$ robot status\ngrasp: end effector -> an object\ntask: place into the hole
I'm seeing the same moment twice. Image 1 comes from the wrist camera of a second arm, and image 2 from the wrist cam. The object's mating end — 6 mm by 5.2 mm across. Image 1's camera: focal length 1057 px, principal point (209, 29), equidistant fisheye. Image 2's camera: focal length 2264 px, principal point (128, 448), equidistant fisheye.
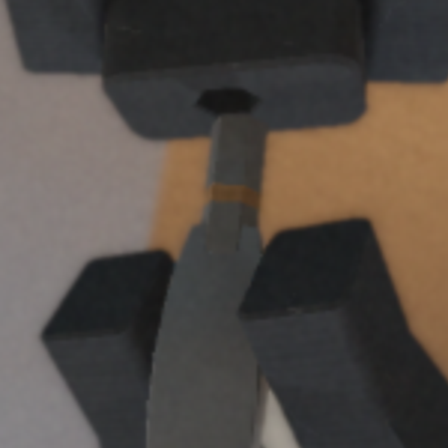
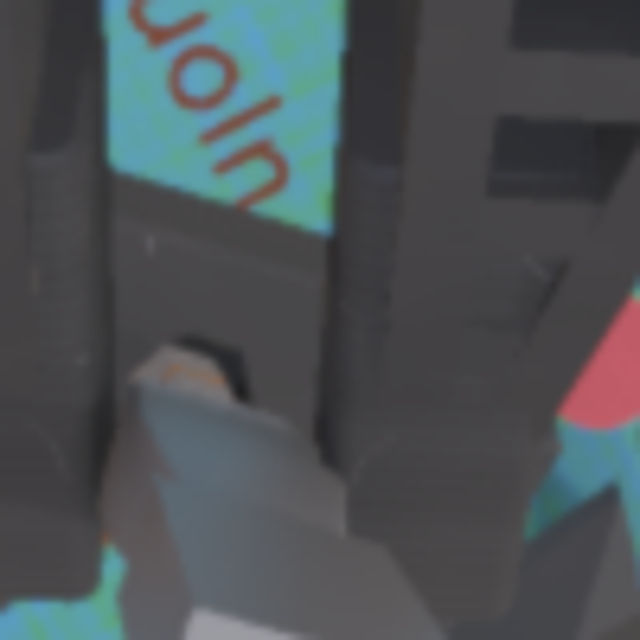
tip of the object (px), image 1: (240, 124)
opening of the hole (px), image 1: (228, 103)
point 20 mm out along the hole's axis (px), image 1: (226, 289)
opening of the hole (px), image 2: (196, 390)
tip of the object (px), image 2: (175, 391)
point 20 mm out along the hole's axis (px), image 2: (184, 463)
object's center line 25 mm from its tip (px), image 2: (213, 482)
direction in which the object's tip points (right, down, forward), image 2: [-0.06, -0.21, 0.98]
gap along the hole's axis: 3 mm
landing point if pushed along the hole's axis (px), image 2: (177, 383)
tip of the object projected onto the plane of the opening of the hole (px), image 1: (240, 102)
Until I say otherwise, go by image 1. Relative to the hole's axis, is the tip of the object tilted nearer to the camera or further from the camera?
nearer
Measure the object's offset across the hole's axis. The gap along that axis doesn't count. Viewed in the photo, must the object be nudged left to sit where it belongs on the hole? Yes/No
Yes
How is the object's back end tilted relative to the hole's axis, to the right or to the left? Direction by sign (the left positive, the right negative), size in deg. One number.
6
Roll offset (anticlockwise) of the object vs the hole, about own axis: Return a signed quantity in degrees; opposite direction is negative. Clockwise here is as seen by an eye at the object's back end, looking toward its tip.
-1
